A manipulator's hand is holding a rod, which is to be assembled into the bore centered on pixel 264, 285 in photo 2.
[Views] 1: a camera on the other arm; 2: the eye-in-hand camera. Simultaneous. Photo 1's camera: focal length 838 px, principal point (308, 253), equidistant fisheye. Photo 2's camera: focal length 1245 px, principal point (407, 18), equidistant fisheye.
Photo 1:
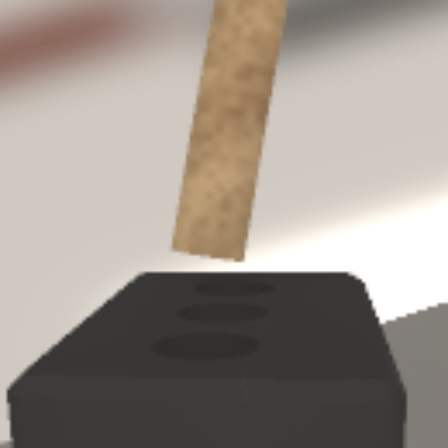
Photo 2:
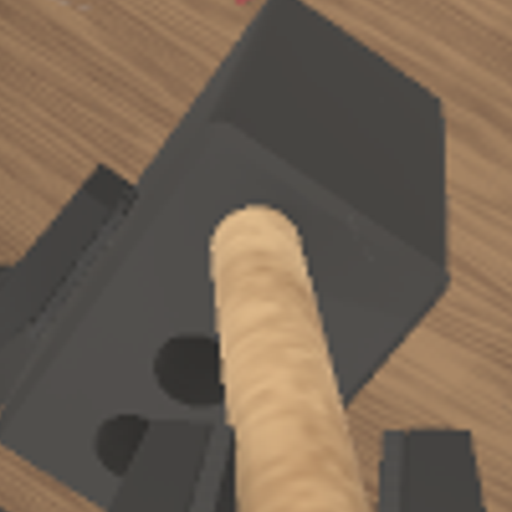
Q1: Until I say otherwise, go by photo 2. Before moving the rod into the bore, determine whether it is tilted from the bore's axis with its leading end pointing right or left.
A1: left

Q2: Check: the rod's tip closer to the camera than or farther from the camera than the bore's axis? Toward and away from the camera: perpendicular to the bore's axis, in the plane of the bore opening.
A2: closer
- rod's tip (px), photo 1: (207, 255)
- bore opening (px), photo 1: (234, 288)
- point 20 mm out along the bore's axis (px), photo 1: (232, 158)
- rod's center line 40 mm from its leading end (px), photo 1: (248, 15)
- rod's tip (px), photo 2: (255, 248)
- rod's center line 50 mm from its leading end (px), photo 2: (294, 465)
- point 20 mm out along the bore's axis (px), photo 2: (244, 358)
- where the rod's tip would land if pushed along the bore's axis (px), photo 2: (259, 234)
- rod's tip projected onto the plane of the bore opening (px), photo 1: (207, 281)

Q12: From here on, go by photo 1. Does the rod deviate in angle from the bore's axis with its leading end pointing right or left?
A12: left

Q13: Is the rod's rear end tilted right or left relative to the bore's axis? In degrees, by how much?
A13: right, 10°
